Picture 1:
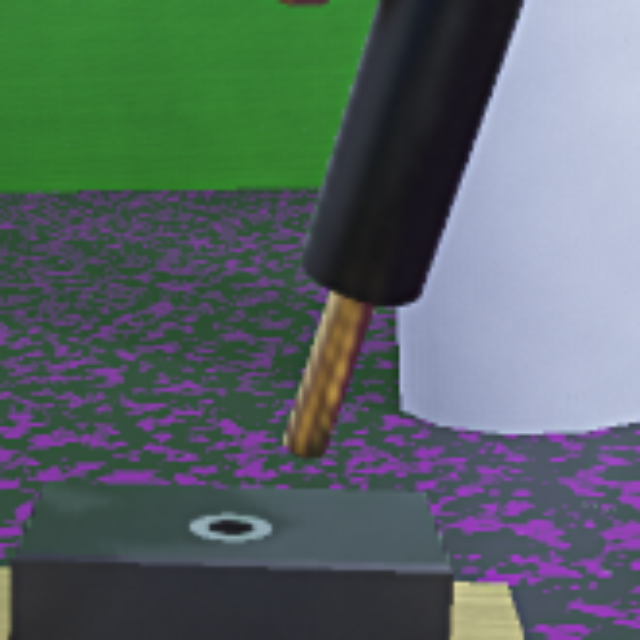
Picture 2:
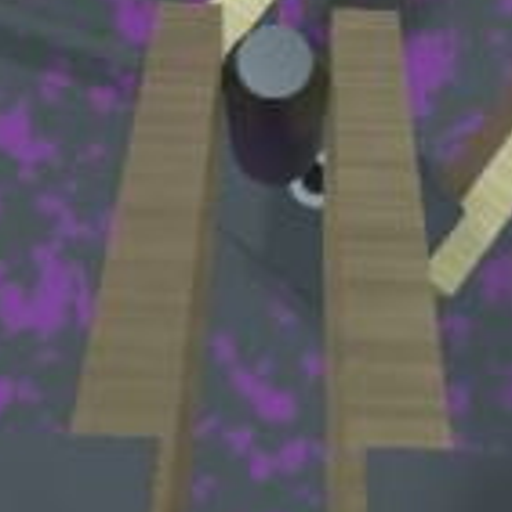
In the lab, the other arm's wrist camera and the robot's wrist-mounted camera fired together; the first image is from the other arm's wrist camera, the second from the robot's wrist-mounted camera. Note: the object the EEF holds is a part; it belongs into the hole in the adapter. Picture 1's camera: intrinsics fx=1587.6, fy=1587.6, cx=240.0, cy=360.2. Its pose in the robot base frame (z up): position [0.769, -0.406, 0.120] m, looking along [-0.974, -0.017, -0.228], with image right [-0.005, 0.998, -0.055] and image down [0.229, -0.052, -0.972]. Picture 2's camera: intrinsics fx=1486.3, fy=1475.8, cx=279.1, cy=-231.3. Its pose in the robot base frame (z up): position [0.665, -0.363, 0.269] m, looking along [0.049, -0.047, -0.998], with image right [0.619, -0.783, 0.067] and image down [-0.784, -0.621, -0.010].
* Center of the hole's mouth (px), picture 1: (231,527)
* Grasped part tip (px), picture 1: (303,450)
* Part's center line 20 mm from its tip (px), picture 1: (367,252)
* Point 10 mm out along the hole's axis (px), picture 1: (234,418)
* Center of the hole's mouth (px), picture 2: (316,178)
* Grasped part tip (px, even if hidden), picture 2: (276,165)
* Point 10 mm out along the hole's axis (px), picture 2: (317,196)
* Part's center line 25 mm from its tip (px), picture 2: (275,128)
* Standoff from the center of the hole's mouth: 7.2 mm
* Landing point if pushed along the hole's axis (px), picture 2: (277,153)
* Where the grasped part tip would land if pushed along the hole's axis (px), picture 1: (300,527)
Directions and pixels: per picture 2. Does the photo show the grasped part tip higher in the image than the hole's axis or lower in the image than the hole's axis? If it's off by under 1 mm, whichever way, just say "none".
Higher
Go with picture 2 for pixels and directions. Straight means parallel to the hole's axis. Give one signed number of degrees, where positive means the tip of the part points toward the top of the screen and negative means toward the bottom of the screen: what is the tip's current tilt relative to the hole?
-22
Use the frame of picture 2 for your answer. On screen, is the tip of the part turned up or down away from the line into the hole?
down
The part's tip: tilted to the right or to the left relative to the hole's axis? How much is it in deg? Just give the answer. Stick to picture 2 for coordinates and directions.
1° left
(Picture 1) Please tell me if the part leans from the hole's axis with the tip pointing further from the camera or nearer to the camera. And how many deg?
17° further
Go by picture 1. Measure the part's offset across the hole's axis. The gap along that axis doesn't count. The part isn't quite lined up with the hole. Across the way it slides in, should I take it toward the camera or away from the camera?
toward
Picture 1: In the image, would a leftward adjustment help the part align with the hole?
Yes
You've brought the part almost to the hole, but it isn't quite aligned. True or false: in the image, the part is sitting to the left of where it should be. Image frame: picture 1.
False
